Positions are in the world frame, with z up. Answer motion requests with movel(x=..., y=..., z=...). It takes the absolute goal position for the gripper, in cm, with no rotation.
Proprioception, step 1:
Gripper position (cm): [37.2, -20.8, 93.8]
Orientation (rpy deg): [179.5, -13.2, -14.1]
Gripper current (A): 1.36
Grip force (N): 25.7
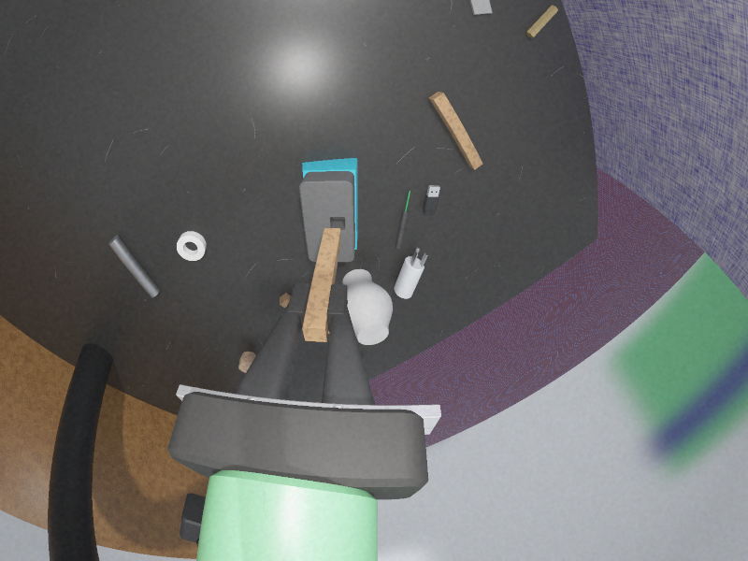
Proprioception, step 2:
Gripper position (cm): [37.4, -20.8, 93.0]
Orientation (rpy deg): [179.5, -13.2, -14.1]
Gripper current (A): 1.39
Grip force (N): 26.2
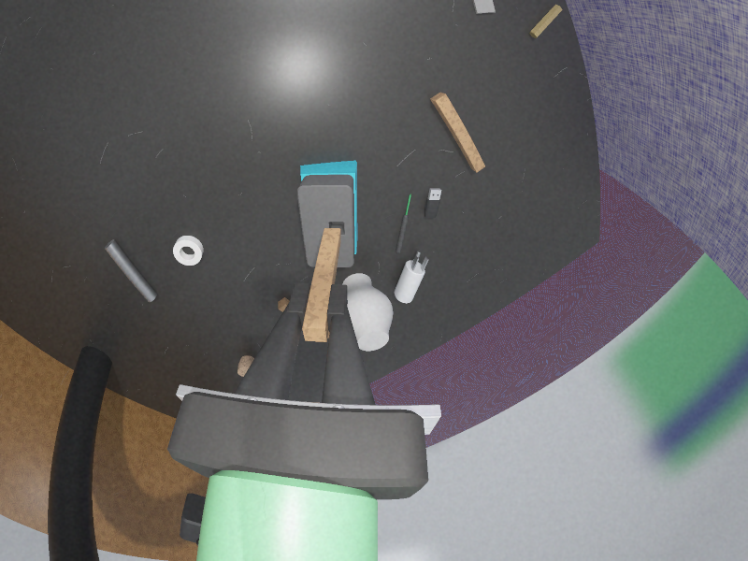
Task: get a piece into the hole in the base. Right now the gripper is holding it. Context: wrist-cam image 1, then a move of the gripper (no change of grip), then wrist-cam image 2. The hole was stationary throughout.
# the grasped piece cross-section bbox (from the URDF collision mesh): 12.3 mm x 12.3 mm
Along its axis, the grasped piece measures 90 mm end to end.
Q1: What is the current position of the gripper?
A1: [37.4, -20.8, 93.0]
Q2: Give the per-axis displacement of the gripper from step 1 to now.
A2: [0.2, 0.0, -0.8]
